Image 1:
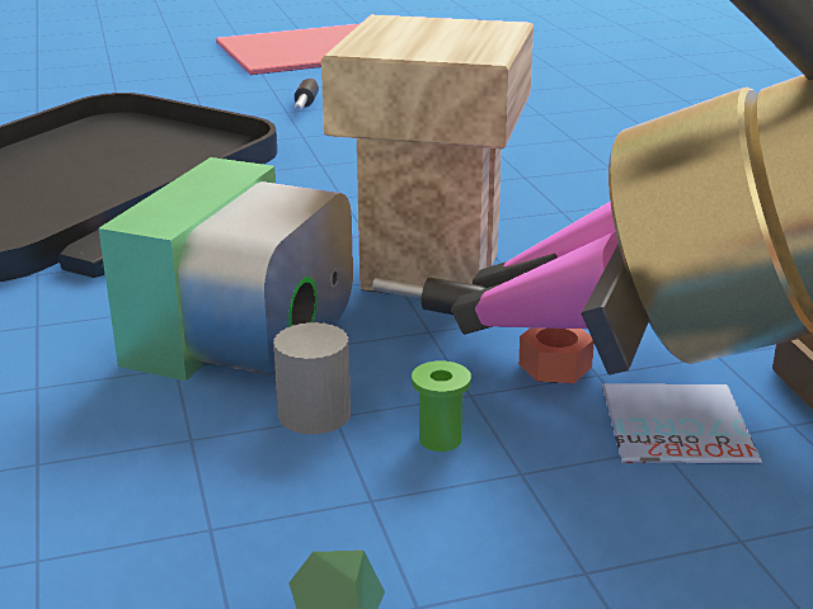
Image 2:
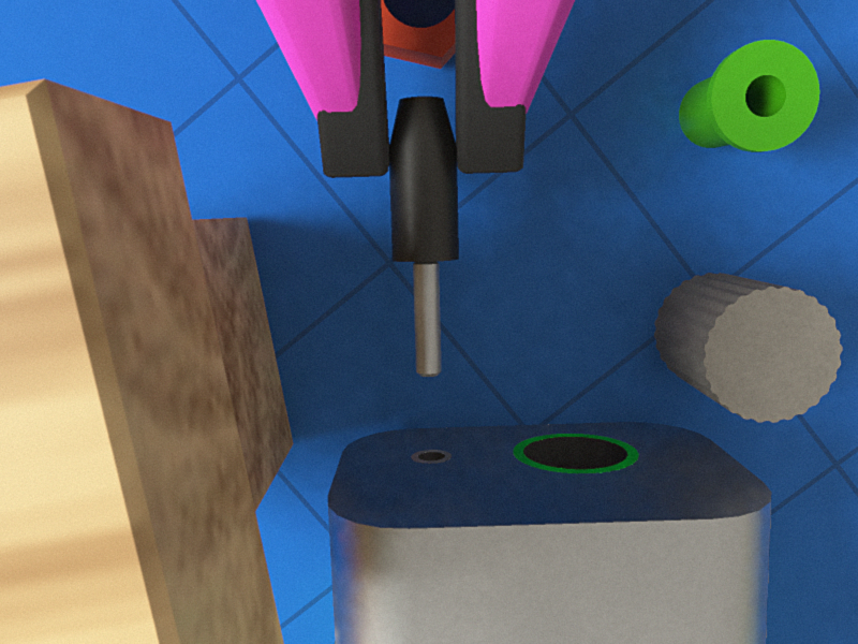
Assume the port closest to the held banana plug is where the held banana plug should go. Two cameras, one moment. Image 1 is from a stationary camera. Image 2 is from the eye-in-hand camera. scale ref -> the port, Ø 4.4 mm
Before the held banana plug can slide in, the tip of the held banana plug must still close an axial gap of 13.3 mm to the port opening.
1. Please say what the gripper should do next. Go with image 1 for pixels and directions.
It's lined up and straight, so push it straight in.

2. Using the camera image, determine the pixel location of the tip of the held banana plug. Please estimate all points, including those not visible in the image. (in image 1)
[373, 284]

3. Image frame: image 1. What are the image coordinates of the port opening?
[334, 277]

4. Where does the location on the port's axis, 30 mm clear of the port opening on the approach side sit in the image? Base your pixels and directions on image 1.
[423, 292]

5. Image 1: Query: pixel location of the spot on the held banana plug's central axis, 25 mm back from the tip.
[448, 297]

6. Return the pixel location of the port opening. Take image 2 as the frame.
[431, 456]

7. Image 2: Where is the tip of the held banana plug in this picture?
[428, 374]

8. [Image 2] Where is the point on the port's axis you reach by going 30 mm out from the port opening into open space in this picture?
[425, 268]

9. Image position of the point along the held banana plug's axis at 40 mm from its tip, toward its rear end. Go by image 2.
[421, 111]

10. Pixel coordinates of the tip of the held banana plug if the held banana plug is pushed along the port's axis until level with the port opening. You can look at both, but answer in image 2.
[431, 456]

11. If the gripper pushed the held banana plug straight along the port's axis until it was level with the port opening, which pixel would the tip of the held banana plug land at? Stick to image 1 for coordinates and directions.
[334, 277]
